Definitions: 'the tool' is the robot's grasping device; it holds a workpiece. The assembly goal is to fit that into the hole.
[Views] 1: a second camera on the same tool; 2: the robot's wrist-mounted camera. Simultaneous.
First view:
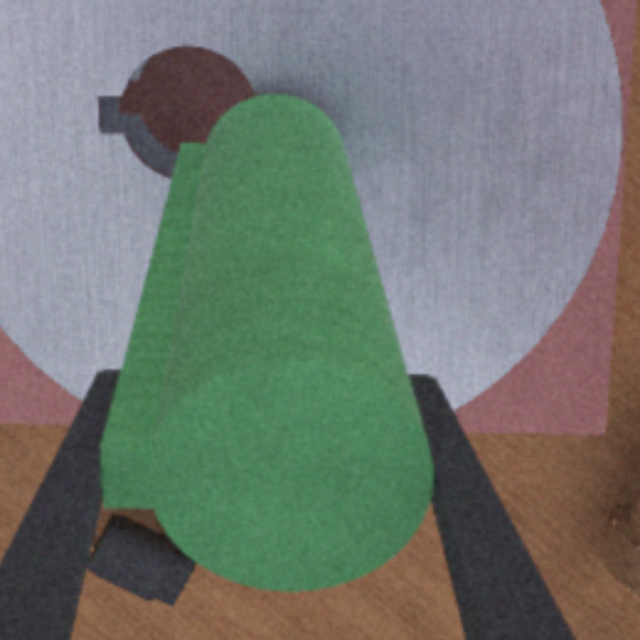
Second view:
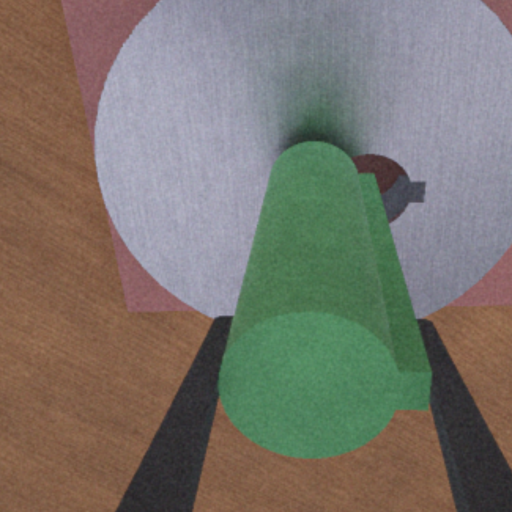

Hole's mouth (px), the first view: [188, 114]
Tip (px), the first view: [274, 161]
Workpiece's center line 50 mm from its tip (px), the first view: [279, 253]
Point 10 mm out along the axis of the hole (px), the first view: [184, 122]
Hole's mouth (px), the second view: [367, 193]
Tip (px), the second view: [314, 183]
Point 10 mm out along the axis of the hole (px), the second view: [370, 204]
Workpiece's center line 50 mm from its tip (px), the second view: [312, 243]
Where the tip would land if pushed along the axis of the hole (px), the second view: [313, 173]
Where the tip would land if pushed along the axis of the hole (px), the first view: [274, 151]

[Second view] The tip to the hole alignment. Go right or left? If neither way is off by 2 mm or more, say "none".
Right

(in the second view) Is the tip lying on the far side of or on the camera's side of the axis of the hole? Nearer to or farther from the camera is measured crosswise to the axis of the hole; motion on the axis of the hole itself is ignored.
Camera's side

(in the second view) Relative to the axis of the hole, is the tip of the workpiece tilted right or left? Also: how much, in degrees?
Right, 1 degree

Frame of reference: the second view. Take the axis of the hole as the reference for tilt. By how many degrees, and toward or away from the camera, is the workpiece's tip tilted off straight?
7 degrees, away from the camera.

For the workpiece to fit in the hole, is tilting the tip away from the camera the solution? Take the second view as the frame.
No

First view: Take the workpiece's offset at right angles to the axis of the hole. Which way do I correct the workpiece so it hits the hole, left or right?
left

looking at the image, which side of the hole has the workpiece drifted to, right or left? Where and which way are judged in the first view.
right

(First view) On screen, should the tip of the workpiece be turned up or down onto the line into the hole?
down

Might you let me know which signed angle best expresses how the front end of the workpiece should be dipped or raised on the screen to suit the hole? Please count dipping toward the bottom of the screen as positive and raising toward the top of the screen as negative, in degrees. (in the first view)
+7°
